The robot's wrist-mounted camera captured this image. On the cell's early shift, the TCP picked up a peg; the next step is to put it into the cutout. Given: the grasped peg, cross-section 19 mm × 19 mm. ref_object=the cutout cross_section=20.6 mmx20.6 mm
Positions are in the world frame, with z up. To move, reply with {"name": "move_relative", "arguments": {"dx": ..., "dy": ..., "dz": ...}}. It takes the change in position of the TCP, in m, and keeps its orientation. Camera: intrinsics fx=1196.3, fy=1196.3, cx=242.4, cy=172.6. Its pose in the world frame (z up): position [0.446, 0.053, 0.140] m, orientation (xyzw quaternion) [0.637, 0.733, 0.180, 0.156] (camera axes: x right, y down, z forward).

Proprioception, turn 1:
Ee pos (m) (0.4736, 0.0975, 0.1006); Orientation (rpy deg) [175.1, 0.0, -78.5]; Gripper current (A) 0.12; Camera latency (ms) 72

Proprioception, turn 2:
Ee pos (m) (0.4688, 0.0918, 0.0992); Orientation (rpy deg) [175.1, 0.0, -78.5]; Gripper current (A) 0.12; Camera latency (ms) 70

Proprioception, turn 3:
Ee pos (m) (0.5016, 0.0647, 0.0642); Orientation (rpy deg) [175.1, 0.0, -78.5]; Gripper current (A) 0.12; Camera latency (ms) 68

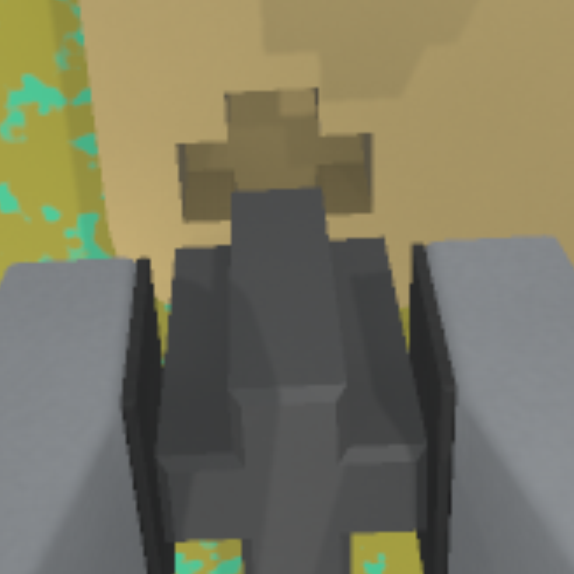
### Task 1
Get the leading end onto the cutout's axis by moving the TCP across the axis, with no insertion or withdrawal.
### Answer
{"name": "move_relative", "arguments": {"dx": -0.0006, "dy": -0.0001, "dz": 0.0000}}
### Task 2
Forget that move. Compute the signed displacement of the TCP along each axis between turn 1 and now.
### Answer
(0.0280, -0.0328, -0.0364)
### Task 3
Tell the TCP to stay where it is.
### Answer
{"name": "move_relative", "arguments": {"dx": 0.0000, "dy": 0.0000, "dz": 0.0000}}
